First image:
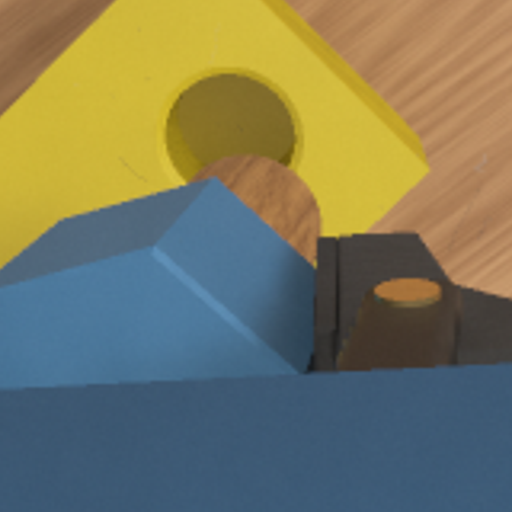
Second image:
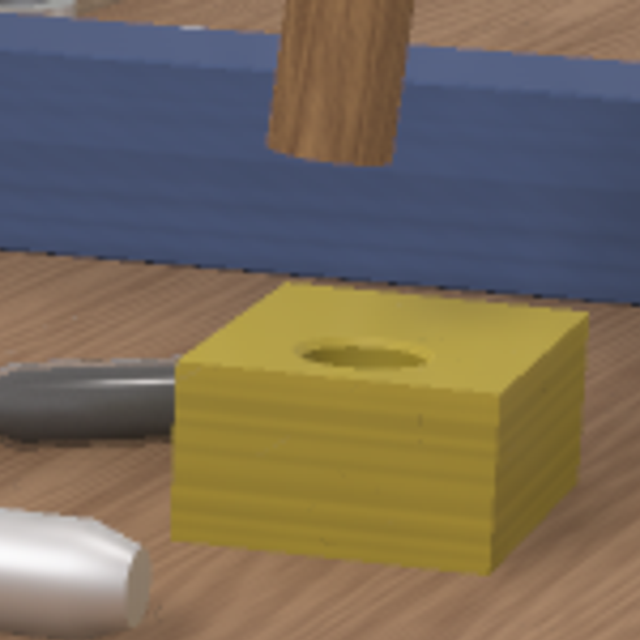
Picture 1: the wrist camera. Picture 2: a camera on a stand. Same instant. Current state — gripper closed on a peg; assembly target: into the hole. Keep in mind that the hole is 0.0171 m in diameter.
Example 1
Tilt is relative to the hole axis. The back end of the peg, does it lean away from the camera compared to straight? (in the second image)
Yes

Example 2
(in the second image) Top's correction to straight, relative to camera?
3° toward the camera.

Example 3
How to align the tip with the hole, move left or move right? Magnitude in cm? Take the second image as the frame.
right, 0.60 cm

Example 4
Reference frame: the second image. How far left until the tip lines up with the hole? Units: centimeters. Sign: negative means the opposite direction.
-0.60

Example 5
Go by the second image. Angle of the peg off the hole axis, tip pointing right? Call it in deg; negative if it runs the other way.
-5

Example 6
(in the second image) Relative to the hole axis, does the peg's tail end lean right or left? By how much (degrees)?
right, 5°

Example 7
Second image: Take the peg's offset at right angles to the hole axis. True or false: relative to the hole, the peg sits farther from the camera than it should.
True

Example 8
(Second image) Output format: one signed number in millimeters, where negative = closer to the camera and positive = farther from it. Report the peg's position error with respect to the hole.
2.4
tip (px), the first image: [248, 226]
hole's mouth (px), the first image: [229, 139]
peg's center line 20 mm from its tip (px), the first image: [217, 275]
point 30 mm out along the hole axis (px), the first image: [209, 191]
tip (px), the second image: [329, 153]
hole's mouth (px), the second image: [364, 352]
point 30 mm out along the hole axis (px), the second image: [375, 127]
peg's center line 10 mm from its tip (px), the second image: [339, 77]
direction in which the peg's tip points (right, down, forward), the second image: [-0.13, 0.93, 0.35]
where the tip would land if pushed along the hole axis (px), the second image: [320, 346]
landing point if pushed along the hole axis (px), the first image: [260, 177]

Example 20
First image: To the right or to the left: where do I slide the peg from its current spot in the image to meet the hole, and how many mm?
To the left, 3.8 mm

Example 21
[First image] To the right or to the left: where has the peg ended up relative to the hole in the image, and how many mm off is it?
To the right, 3.8 mm

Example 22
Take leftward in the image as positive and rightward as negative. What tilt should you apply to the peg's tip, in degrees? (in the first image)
6°

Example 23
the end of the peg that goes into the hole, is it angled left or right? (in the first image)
right
